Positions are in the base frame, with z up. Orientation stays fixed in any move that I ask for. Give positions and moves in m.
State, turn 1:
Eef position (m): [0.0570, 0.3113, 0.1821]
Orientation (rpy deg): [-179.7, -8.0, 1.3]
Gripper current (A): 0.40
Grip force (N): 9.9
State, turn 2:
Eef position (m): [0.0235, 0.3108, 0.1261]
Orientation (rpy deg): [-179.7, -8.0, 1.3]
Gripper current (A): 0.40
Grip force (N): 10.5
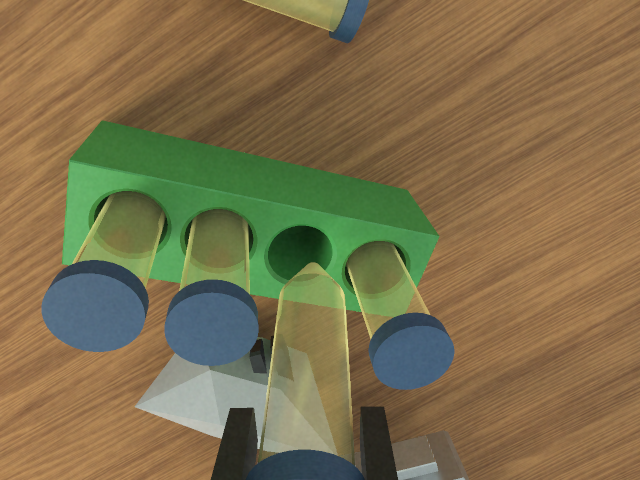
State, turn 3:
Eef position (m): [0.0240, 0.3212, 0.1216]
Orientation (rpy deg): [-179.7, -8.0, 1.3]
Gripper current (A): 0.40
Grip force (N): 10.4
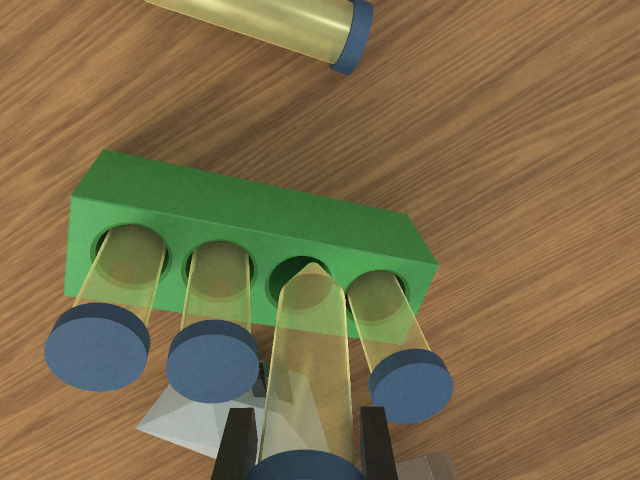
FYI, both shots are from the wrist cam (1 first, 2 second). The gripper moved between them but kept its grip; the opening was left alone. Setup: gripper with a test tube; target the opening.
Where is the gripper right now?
[0.0240, 0.3212, 0.1216]
